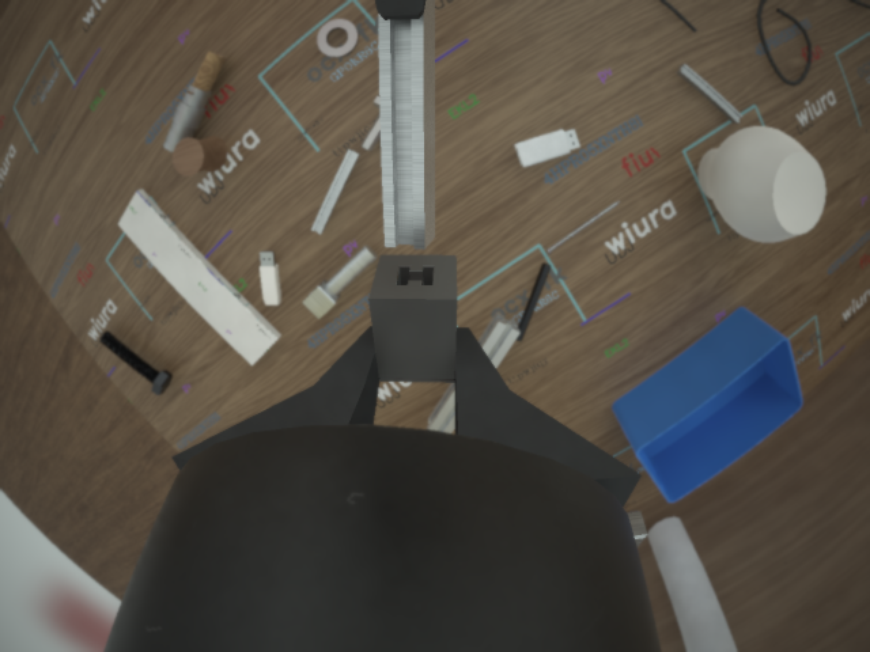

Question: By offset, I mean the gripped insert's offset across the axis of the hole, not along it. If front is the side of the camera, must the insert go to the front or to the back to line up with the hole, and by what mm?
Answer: To the back, 11.8 mm.
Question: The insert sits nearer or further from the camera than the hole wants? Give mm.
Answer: Nearer, 11.8 mm.
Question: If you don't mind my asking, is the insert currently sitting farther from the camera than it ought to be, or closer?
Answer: closer
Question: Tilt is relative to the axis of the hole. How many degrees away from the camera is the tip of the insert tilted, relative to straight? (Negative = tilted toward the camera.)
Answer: -10°
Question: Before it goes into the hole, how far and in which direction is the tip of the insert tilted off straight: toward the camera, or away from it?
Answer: 10° toward the camera
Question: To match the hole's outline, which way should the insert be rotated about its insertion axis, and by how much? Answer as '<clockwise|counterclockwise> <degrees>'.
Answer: counterclockwise 12
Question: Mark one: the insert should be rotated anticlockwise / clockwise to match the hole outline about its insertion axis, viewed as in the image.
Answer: anticlockwise
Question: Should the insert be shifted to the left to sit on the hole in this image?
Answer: No
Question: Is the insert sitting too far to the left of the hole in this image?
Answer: Yes
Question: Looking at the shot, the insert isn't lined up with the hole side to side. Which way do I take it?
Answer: Right
